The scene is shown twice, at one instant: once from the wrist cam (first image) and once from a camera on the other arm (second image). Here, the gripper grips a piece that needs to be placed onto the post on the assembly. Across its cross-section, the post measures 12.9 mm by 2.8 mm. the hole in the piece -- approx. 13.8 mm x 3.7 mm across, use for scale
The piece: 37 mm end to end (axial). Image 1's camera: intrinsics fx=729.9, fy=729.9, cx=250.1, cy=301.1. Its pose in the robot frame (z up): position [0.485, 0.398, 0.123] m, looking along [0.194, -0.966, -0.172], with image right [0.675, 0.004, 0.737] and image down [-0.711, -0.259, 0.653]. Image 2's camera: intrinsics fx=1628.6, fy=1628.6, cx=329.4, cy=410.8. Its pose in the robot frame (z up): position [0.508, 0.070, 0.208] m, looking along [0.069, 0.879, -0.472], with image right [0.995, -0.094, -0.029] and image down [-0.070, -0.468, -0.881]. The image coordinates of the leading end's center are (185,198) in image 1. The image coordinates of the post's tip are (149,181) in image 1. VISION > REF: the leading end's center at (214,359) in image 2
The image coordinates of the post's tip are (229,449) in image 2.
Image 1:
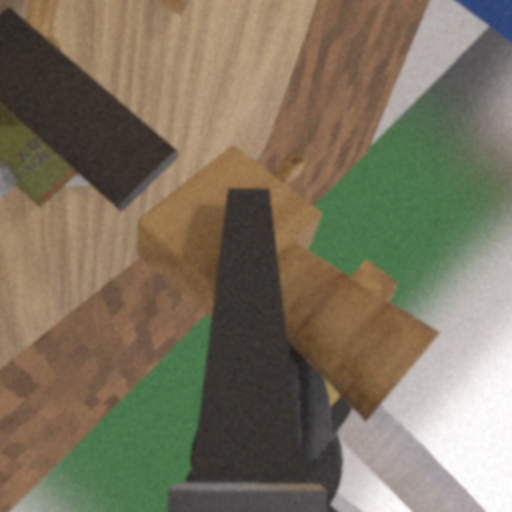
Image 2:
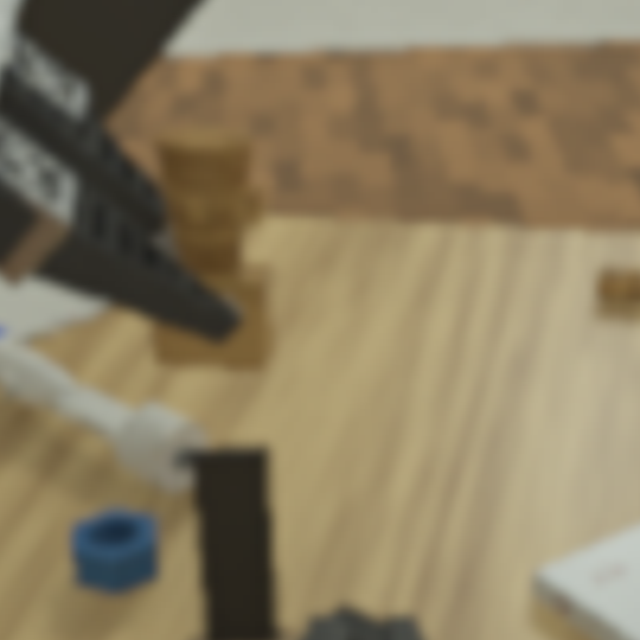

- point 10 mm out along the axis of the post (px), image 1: (196,222)
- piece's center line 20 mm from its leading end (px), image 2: (208,241)
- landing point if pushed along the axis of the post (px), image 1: (130,151)
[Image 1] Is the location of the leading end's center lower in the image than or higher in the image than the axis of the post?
higher
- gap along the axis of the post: 10.3 mm
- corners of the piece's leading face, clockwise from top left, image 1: (136,219), (234,142), (226,180), (135,255)
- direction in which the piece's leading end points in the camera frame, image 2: [0.01, 0.91, 0.42]
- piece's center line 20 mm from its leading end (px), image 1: (299,291)
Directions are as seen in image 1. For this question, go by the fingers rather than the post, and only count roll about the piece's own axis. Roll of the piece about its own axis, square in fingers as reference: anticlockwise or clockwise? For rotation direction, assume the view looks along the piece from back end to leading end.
clockwise
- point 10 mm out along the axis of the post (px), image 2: (225,393)
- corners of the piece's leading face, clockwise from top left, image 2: (166,346), (275,352), (264,372), (152,365)
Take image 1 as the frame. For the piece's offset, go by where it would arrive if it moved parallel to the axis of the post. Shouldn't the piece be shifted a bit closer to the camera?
No
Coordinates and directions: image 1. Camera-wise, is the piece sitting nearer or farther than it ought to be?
nearer
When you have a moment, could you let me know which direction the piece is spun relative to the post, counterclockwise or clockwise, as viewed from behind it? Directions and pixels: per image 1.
Clockwise
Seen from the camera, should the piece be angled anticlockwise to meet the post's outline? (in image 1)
Yes
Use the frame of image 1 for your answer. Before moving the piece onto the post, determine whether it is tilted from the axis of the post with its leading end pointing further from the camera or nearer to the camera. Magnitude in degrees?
3° further
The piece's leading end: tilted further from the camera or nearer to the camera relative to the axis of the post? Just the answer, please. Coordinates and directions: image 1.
further
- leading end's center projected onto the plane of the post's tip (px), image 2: (218,415)
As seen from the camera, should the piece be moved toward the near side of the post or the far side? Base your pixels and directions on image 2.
near
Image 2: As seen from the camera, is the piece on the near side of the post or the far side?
far
